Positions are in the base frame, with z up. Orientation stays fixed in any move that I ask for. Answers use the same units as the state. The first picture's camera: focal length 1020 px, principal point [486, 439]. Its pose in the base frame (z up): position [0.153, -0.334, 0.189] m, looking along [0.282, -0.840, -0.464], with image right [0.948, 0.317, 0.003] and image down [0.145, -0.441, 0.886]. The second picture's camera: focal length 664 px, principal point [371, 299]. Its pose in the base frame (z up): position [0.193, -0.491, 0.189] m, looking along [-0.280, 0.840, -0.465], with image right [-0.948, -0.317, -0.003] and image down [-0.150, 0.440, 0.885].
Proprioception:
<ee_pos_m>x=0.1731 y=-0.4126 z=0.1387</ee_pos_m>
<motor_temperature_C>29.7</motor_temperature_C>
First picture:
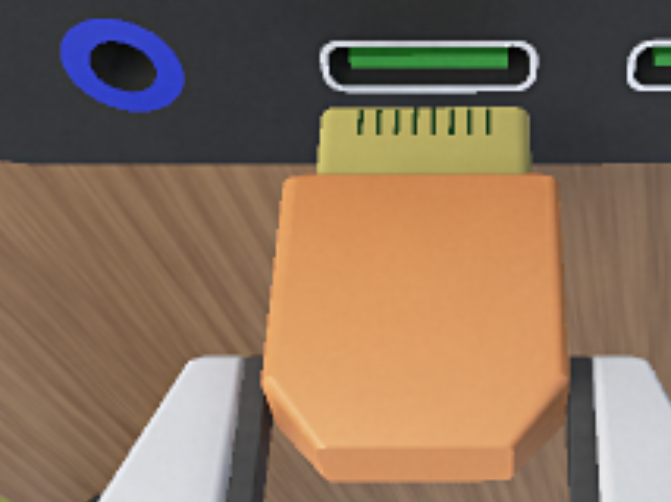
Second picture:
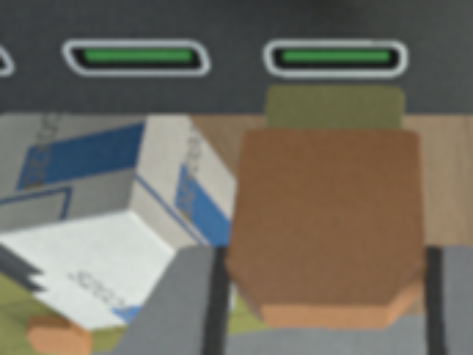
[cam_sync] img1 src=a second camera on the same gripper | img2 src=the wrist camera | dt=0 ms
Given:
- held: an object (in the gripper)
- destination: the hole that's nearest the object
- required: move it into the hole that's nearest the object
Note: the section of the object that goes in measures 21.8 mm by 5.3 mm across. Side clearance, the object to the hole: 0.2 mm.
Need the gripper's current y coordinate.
-0.4126

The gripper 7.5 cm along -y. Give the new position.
x=0.1731 y=-0.4876 z=0.1387

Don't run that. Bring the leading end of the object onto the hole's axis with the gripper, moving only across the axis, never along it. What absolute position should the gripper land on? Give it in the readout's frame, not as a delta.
x=0.1732 y=-0.4126 z=0.1387
